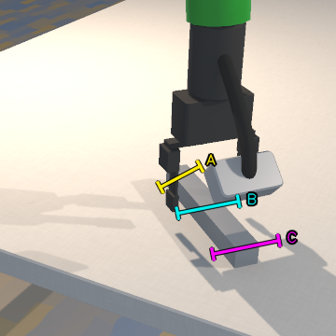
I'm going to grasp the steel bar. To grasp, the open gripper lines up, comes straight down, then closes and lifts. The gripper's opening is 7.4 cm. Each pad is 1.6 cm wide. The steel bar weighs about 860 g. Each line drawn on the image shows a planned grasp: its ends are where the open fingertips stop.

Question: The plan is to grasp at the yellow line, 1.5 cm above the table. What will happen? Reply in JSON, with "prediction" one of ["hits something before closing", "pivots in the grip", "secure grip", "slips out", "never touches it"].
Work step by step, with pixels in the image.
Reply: Open fingertips: (160, 187) and (200, 166)
Way in: clear.
The fingers overlap it by 0.9 cm from their tips.
Width at the pads: 3.5 cm
Once gripped, the pads press on it about 15° from head-on.
Weight: about 860 g
Center of mass: (208, 211), 7.9 cm horizontally from the middle of where it's gripped
That's more twist than the pads can resist.
Answer: {"prediction": "pivots in the grip"}
